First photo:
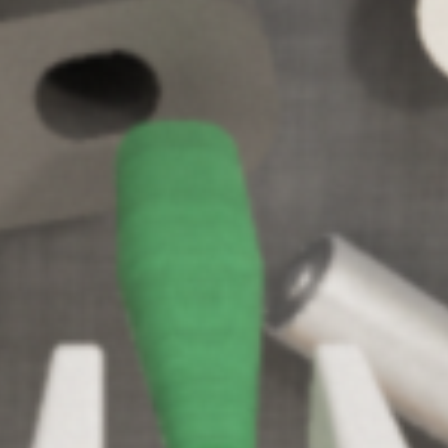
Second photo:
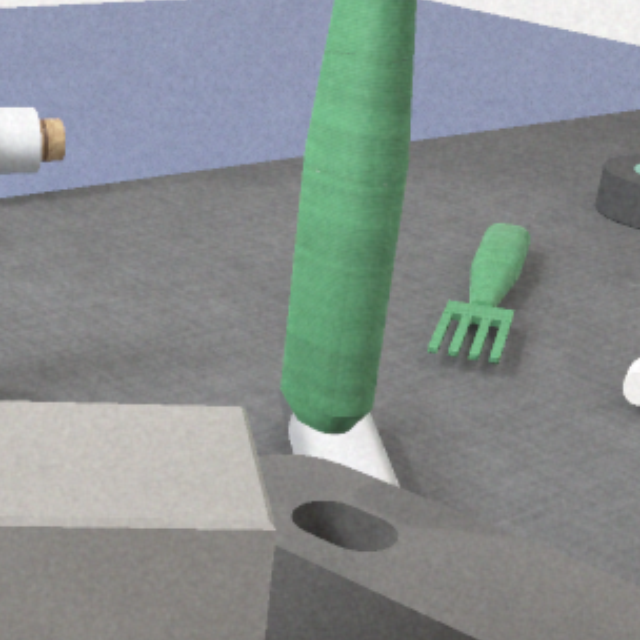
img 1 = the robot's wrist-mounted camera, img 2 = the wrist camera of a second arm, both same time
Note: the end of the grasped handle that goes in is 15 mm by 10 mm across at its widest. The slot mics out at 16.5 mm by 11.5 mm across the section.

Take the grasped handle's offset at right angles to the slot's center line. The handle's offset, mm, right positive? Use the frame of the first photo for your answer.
9.5 mm
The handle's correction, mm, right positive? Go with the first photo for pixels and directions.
-9.5 mm
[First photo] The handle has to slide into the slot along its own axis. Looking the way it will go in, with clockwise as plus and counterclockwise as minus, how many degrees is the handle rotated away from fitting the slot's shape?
+11°
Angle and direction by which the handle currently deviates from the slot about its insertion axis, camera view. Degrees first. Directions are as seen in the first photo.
11° clockwise
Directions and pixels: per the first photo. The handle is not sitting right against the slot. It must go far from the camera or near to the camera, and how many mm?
Near to the camera, by 3.5 mm.
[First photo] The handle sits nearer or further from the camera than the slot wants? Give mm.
Further, 3.5 mm.
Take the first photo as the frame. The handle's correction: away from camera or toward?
Toward the camera.
